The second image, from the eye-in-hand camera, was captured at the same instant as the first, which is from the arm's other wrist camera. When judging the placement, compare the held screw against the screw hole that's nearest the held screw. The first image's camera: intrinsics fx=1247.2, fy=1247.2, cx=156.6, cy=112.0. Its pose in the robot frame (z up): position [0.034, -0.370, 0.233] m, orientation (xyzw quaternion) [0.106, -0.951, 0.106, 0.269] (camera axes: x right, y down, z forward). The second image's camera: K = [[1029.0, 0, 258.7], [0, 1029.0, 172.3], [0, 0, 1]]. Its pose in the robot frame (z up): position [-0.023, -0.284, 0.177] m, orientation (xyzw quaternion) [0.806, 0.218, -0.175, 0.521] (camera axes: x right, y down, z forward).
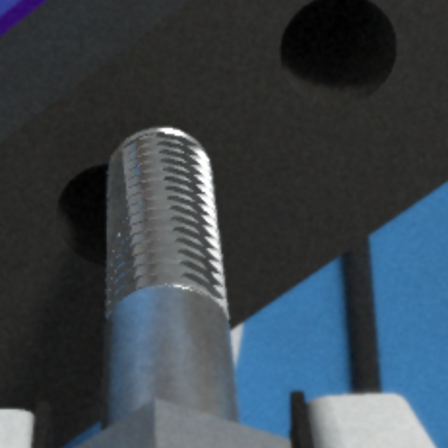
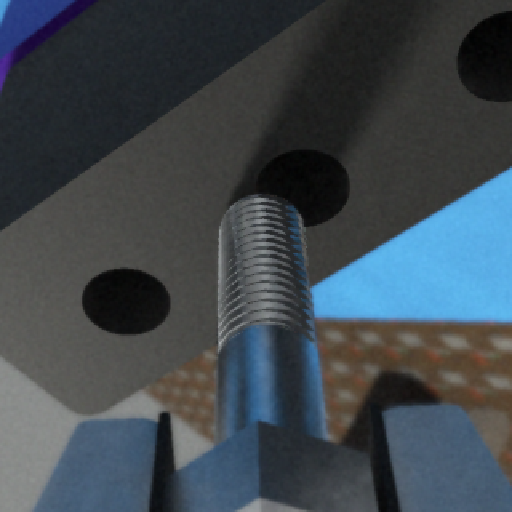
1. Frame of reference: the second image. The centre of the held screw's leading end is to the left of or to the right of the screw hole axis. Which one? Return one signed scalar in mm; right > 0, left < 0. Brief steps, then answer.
Tip at [262, 228], screw hole at [302, 189]
Gap along the axis ≈ 0.7 mm
Pushed straight in, it lands at [261, 225]
Its miss has a component of 43.6 px left
Scale that way ≈ 8.73 px/mm
Offset = 43.6 / 8.73 = 5.0 mm
Answer: -5.0
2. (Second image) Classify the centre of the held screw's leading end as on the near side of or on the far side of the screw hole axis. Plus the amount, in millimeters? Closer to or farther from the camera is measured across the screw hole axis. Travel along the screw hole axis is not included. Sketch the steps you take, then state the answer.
The second image: tip at [262, 228], screw hole at [302, 189]
The first image: tip at [160, 170], screw hole at [112, 215]
Let g be the gap along the axis, d the offset away from the second image's camera, and s the offset to the right in the second image
s ≈ -5.0 mm
In the second image it looks 4.0 mm out along the axis: 0.58 g + 0.82 d + 0.03 s = 4.0
In the first image it looks -4.5 mm out along the axis: 0.41 g - 0.9 d + 0.13 s = -4.5
Solving: g = 0.7 mm, d = 4.6 mm
Answer: 4.6 mm to the far side
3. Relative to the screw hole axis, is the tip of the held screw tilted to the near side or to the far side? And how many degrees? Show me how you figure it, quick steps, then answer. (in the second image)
Tip at [262, 228]
30 mm back along its center line: [269, 396]
If it were straight, that would be at [271, 427]
The difference has a component of 29.4 px to the near side
At about 7.73 px/mm, that's 29.4 / 7.73 = 3.8 mm
Its rear end leans asin(3.8 / 30) = 7° that way, so its tip points to the far side
Answer: 7 degrees to the far side
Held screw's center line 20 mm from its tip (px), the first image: [165, 292]
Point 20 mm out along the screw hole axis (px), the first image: [106, 316]
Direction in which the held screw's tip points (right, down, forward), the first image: [-0.02, -0.45, 0.89]
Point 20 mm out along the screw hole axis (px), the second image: [315, 307]
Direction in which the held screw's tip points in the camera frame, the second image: [-0.02, -0.45, 0.89]
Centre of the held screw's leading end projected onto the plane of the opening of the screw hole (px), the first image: [160, 167]
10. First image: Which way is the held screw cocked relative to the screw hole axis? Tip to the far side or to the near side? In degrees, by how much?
7 degrees to the near side
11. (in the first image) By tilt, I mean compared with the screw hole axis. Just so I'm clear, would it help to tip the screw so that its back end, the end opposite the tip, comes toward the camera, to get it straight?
Yes
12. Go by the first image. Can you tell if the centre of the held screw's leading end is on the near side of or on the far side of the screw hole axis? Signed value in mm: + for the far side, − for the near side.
-5.1
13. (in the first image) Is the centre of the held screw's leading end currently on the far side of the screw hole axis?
No
